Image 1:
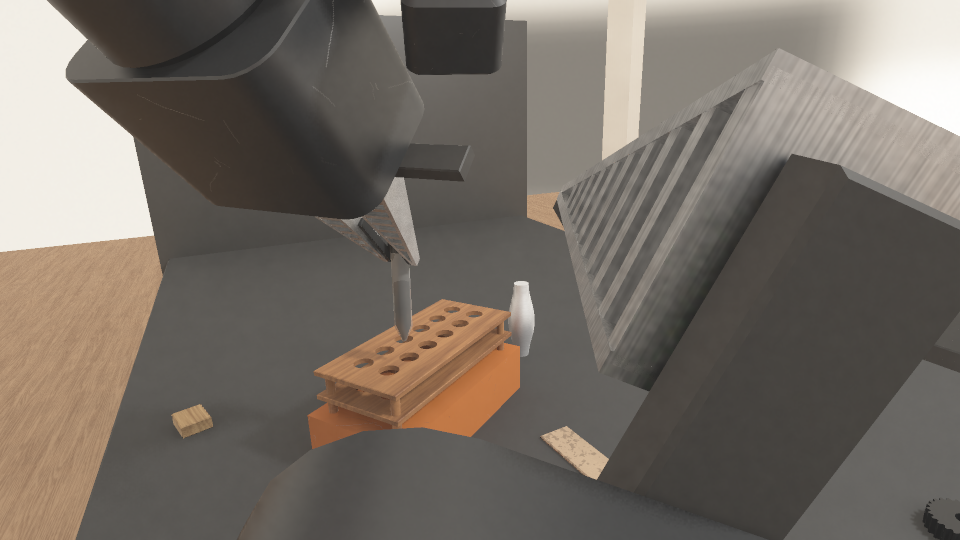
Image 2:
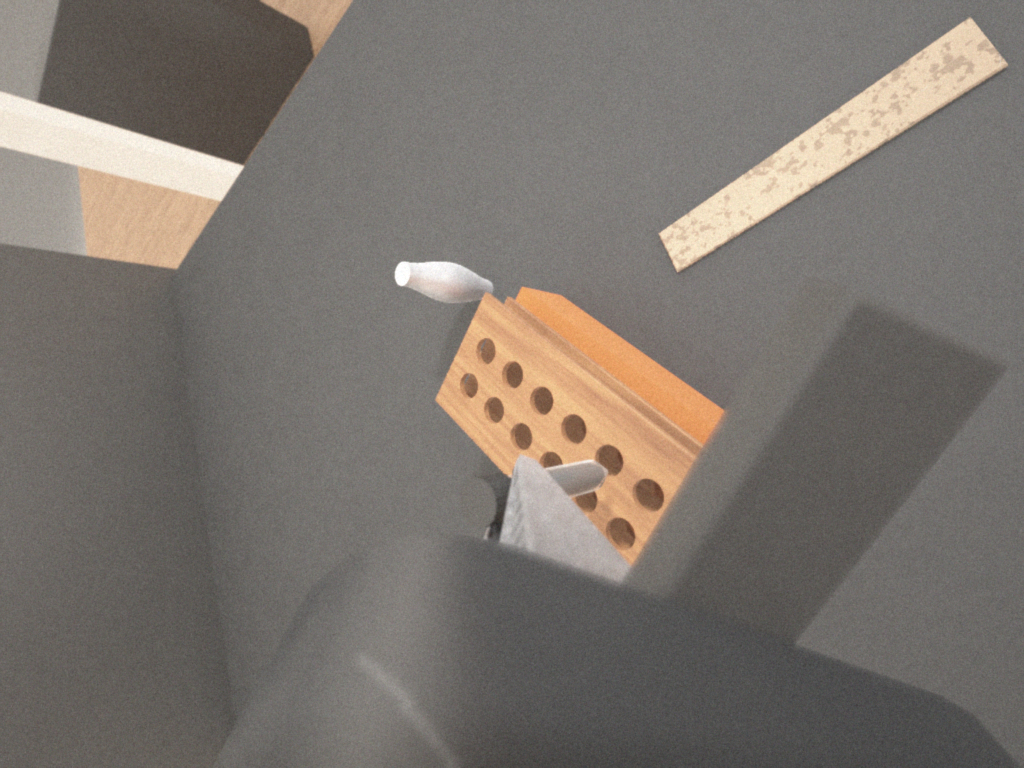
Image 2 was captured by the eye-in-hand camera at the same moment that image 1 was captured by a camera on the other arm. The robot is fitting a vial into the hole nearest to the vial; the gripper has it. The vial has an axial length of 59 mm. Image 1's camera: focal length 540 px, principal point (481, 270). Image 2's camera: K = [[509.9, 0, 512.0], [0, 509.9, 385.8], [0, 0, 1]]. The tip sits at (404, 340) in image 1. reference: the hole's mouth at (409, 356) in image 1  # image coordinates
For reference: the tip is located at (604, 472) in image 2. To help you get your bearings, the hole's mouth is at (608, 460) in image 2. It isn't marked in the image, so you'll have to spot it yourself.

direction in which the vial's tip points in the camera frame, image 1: [0.00, 0.95, 0.31]
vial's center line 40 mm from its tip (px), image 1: (400, 269)
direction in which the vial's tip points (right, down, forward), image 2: [0.64, 0.01, 0.77]
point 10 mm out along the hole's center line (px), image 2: (593, 464)

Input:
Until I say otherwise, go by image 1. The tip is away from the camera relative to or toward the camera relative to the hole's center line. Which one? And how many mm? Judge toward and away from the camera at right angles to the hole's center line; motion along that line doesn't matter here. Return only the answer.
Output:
toward, 5.7 mm

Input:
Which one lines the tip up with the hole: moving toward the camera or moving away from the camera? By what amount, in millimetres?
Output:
away, 5.7 mm
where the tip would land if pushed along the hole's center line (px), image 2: (624, 466)
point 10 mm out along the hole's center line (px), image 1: (408, 340)

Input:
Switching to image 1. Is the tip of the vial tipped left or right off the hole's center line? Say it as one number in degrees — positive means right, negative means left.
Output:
-1

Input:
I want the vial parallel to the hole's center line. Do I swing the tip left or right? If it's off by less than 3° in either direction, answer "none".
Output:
none
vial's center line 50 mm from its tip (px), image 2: (503, 496)
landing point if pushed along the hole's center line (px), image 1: (405, 361)

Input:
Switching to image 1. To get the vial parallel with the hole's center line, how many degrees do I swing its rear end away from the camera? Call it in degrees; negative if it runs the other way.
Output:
1
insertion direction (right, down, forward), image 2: [0.64, -0.01, 0.77]

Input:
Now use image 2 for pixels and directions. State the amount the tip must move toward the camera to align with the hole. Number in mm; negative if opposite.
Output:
-5.1
